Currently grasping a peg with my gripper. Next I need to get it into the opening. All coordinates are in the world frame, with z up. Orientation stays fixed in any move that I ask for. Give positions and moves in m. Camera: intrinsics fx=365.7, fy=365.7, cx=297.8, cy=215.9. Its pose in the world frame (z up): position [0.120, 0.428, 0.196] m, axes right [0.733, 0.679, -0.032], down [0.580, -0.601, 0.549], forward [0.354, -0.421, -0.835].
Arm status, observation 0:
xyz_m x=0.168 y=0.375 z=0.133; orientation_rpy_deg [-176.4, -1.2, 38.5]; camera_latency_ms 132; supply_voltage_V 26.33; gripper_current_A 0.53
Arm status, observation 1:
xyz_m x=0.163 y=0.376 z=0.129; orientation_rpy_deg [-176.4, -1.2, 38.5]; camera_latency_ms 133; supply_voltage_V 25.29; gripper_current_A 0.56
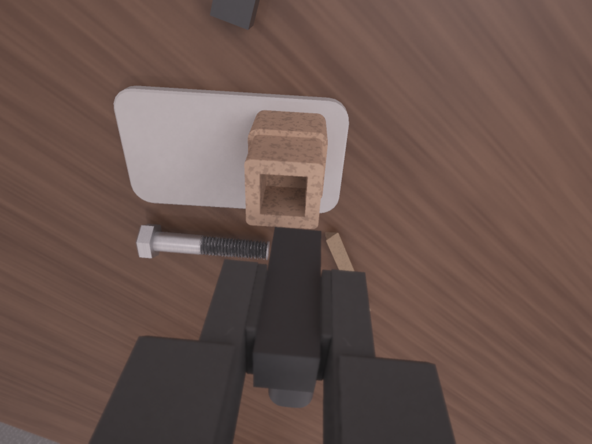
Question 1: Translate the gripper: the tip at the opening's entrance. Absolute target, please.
x=0.155 y=0.378 z=0.112
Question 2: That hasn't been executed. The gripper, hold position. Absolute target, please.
x=0.163 y=0.376 z=0.129
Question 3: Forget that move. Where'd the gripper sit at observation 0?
x=0.168 y=0.375 z=0.133
